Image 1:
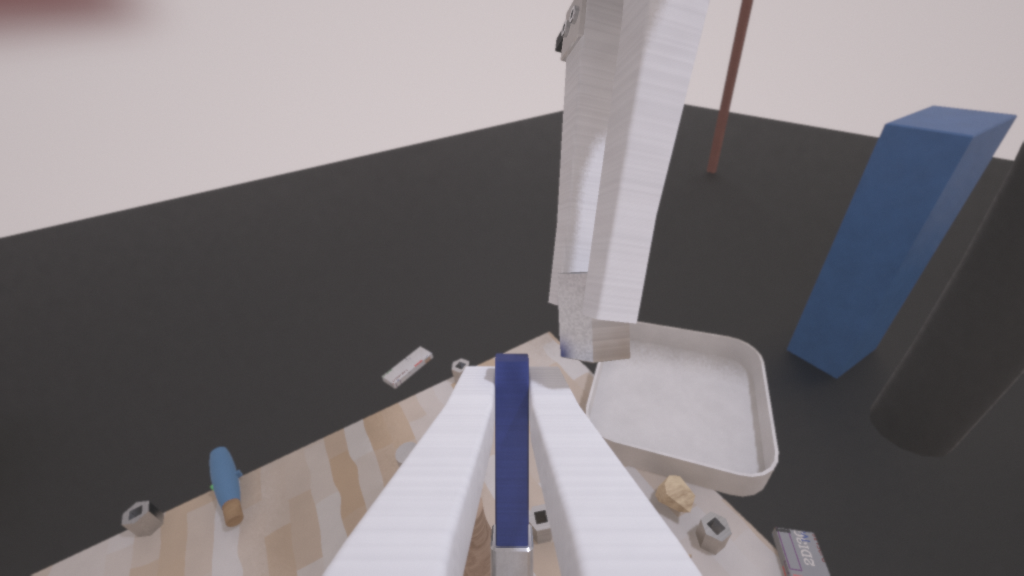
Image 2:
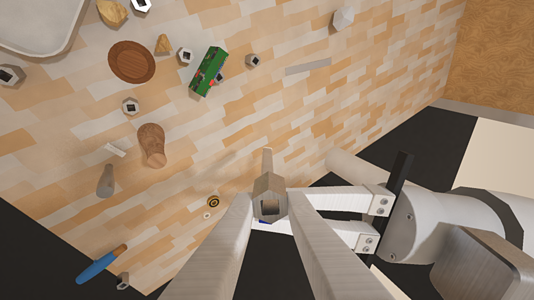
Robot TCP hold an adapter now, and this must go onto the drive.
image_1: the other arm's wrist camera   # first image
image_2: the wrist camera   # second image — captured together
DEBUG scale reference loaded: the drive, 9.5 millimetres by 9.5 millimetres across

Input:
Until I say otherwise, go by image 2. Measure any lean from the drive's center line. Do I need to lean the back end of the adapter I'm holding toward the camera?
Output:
Yes.
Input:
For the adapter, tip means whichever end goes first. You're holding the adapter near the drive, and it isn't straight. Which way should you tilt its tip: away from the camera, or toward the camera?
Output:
away
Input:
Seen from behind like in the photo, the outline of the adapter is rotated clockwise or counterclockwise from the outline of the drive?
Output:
counterclockwise
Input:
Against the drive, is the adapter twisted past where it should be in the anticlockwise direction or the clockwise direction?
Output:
anticlockwise
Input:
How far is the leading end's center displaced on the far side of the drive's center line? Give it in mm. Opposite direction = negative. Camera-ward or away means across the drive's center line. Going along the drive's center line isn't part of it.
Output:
-24.3
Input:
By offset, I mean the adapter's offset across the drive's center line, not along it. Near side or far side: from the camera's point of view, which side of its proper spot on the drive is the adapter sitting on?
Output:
Near side
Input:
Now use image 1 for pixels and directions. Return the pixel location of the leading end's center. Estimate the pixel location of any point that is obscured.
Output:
[595, 353]
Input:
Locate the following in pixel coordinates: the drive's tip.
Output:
[511, 357]
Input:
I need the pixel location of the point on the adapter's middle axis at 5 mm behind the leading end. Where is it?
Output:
[595, 336]
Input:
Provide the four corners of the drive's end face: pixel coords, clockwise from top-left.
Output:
[496, 353], [527, 353], [529, 361], [494, 361]
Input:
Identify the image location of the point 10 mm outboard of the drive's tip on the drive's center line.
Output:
[511, 322]
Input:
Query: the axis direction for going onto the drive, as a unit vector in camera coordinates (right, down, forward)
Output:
[0.00, 1.00, 0.07]
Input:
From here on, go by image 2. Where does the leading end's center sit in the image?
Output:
[270, 186]
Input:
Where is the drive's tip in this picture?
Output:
[266, 217]
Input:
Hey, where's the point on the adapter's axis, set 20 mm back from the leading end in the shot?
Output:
[270, 203]
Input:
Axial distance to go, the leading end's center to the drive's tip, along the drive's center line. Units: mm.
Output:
0.6 mm
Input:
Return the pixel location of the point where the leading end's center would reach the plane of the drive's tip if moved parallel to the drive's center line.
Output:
[270, 185]
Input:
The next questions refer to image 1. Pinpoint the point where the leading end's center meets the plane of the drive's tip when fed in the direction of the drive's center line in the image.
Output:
[595, 355]
